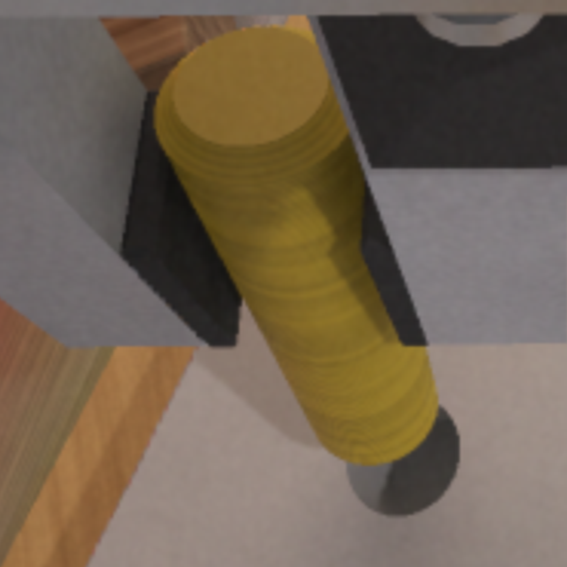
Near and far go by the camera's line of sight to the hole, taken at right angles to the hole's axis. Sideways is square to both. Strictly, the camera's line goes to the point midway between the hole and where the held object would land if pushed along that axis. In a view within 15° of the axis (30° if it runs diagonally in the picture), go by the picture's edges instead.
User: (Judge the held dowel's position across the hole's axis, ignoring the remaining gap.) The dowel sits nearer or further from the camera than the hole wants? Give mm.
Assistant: Further, 1.5 mm.
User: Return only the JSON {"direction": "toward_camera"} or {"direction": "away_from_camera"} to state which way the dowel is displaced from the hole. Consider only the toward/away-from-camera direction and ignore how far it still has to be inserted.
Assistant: {"direction": "away_from_camera"}
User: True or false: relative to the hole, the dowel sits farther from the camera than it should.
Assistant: True
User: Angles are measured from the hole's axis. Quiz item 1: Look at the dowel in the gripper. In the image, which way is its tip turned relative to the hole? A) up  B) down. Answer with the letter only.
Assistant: B
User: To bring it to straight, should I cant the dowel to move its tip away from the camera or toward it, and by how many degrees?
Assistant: Tip toward the camera, 8°
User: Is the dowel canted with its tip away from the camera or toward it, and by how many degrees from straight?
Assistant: Tip away from the camera, 8°
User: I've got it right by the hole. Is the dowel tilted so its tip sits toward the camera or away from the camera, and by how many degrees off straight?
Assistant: Tip away from the camera, 8°
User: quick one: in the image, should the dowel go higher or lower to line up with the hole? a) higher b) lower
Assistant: b
